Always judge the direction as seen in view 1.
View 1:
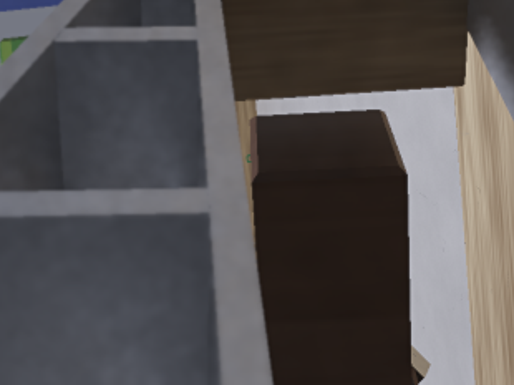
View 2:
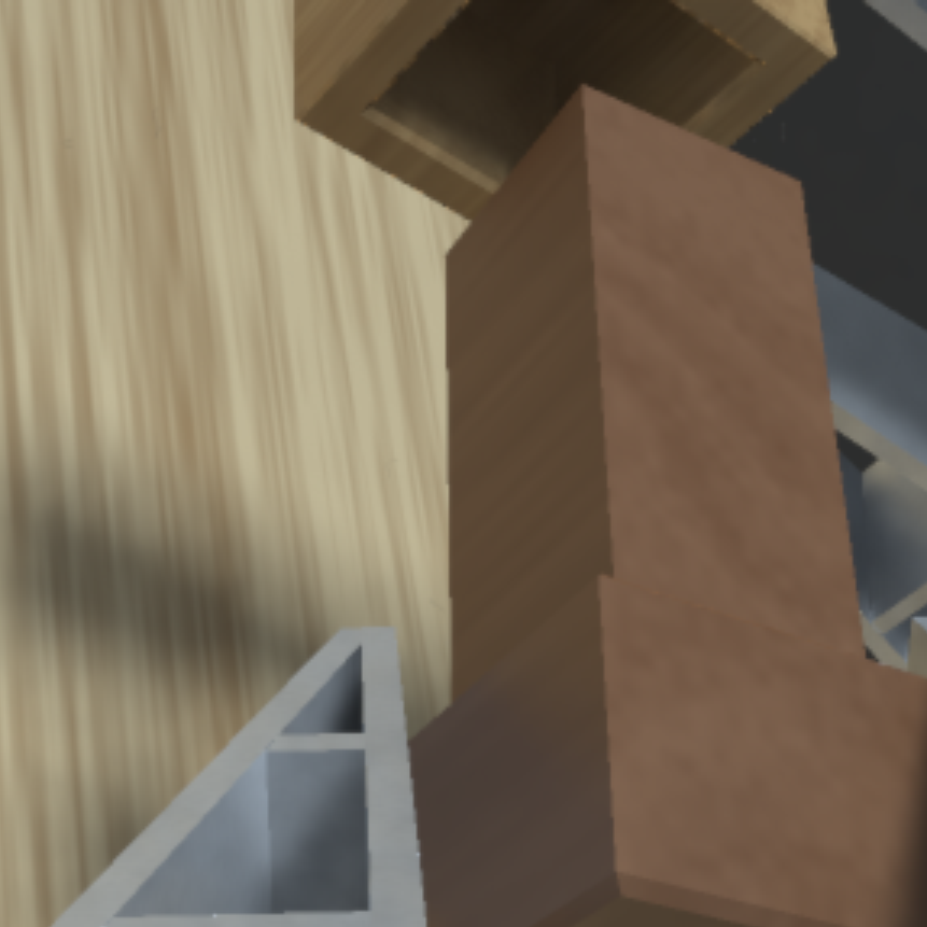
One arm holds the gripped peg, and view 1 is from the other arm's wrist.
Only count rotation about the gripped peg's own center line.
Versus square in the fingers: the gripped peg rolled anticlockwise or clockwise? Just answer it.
anticlockwise

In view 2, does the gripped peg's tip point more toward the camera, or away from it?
away

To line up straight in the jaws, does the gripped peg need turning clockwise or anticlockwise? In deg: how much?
28° clockwise
